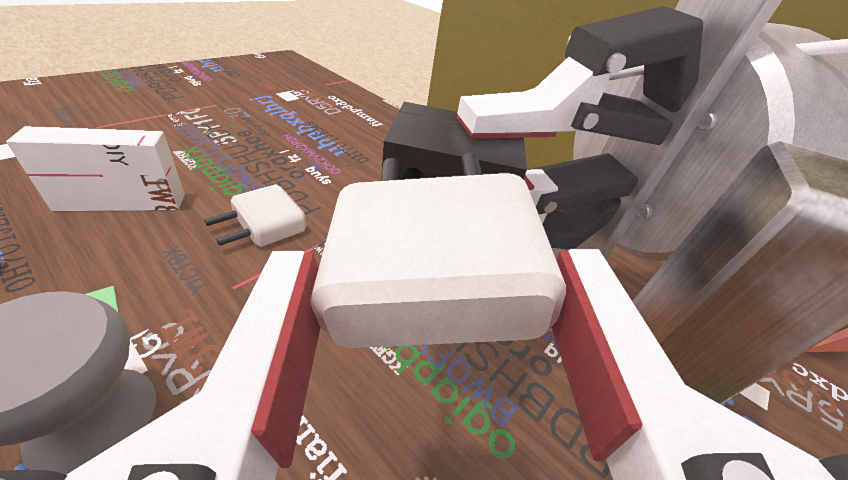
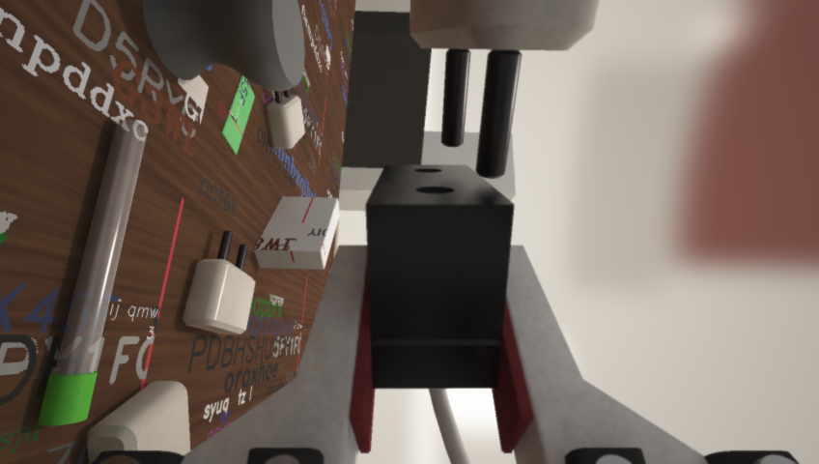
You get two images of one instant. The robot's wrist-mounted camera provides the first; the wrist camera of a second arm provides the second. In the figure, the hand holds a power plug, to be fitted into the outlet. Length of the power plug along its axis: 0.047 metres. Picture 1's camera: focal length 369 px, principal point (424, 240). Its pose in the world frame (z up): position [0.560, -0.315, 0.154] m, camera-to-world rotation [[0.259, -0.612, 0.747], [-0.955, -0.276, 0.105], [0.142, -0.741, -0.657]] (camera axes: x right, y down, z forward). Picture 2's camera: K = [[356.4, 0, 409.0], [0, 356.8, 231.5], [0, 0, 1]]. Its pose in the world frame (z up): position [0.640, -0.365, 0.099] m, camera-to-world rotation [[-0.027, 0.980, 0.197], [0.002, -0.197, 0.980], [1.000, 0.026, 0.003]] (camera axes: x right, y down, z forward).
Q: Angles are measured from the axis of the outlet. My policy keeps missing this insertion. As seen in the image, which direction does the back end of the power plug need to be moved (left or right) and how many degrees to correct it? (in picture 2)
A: Left, 2 degrees
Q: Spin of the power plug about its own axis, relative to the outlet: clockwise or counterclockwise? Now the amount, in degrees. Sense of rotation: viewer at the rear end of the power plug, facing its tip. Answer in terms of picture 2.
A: Counterclockwise, 12°
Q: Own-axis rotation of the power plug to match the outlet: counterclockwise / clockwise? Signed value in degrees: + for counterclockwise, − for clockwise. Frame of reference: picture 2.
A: -12
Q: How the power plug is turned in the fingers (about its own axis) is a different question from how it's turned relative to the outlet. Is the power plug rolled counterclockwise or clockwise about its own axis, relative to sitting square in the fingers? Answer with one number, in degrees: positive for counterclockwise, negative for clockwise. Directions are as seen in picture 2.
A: 5
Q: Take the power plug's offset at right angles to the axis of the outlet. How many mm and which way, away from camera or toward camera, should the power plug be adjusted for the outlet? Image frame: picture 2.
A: 6.3 mm toward the camera.
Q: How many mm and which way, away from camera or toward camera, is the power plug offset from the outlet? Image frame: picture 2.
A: 6.3 mm away from the camera.
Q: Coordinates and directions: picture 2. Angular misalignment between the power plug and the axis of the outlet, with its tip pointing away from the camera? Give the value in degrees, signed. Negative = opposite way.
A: 9
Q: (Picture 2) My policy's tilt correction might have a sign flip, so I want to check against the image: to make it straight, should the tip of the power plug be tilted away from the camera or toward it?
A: The tip should be tilted toward the camera.
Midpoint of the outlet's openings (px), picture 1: (448, 183)
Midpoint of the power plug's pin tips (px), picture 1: (430, 162)
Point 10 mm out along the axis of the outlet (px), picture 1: (444, 206)
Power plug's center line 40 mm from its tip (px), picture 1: (436, 287)
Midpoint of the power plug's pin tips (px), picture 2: (468, 158)
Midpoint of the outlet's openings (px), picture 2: (430, 178)
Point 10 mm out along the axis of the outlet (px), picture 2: (432, 113)
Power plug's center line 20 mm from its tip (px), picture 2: (480, 26)
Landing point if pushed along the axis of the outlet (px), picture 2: (467, 173)
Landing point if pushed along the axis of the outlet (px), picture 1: (432, 156)
